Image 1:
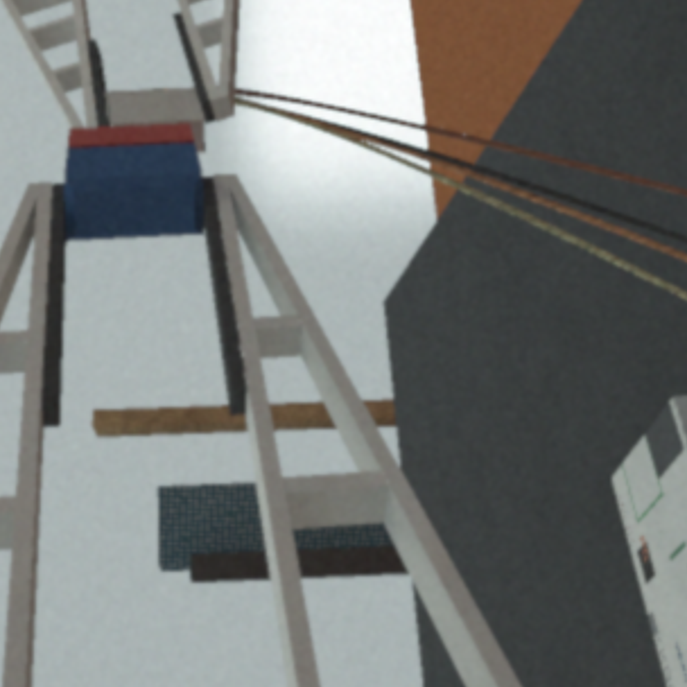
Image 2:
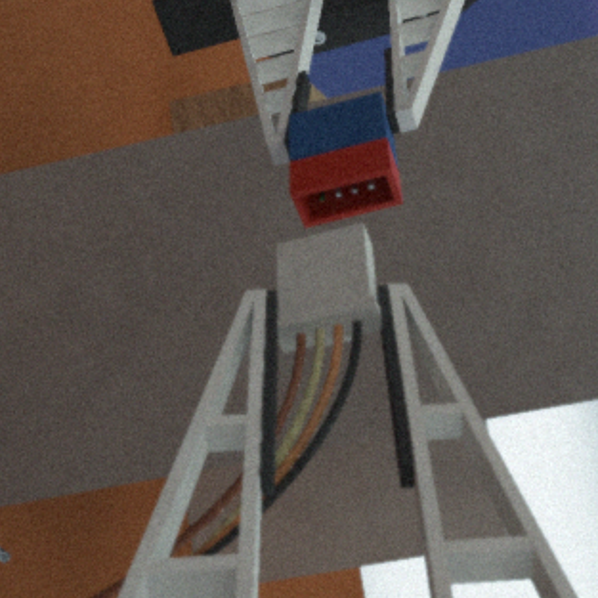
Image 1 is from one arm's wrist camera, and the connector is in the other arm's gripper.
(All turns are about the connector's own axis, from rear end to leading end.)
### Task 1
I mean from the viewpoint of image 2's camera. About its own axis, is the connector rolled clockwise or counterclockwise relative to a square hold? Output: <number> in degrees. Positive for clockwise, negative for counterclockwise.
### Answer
-16
